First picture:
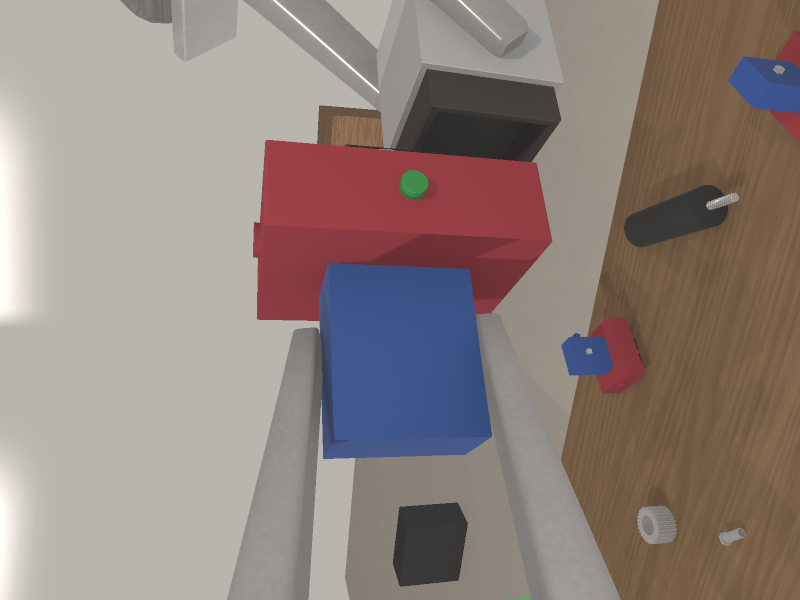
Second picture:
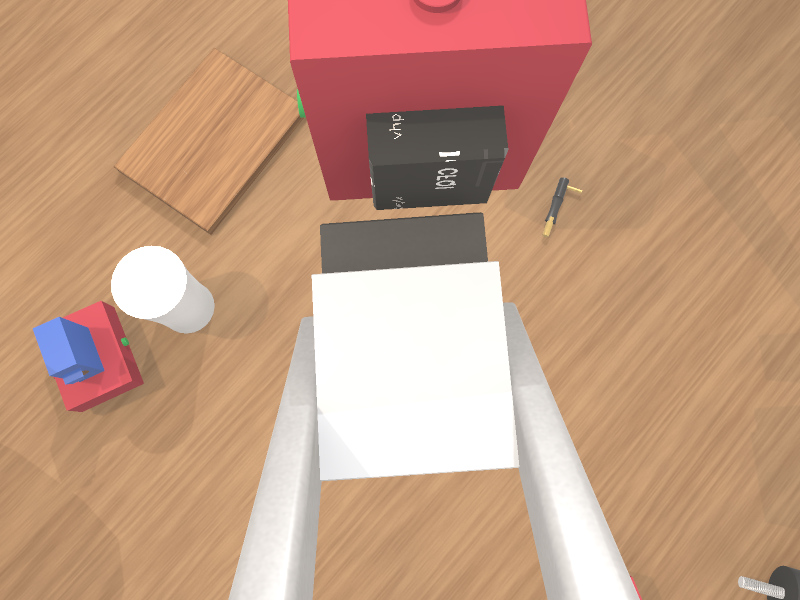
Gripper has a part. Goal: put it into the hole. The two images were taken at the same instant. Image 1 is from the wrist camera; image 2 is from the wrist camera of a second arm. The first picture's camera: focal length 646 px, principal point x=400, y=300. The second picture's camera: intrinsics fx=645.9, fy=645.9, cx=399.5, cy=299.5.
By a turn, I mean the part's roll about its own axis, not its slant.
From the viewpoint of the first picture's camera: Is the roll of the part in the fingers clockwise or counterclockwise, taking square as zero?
clockwise

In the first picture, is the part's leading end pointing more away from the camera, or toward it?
away

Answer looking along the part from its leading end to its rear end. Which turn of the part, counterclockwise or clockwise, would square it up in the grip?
clockwise

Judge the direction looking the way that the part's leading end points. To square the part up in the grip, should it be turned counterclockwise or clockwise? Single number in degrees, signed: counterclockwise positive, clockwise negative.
+14.6
